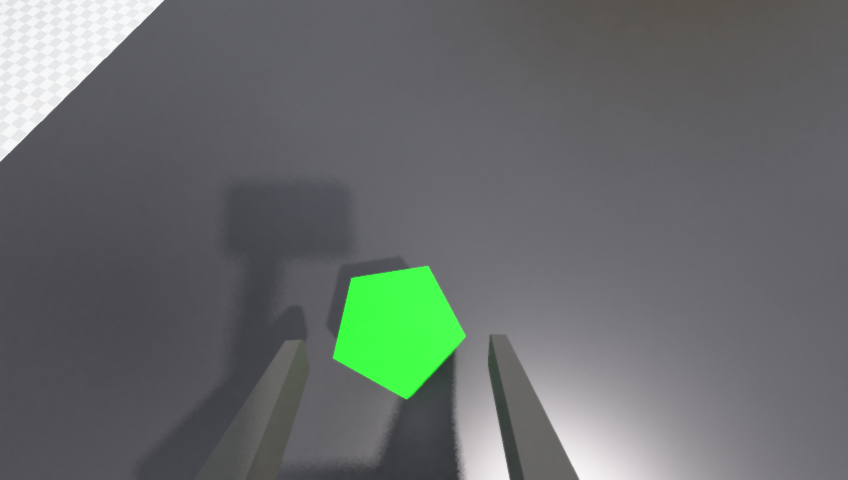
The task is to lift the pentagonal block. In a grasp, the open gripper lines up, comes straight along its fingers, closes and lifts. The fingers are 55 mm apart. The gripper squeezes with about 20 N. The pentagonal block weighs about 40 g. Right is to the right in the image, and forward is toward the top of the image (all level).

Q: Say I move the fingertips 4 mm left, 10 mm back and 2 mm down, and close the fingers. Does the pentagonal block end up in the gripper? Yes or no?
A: No

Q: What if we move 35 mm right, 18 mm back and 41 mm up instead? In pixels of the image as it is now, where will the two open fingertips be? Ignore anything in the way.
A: (415, 440) and (717, 433)

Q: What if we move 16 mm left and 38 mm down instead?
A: (297, 359) and (435, 356)

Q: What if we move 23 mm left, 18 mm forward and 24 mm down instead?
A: (270, 307) and (415, 303)

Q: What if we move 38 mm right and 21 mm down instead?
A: (433, 357) and (589, 353)

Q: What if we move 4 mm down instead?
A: (310, 353) and (486, 349)

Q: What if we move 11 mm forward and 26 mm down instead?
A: (330, 327) and (477, 323)
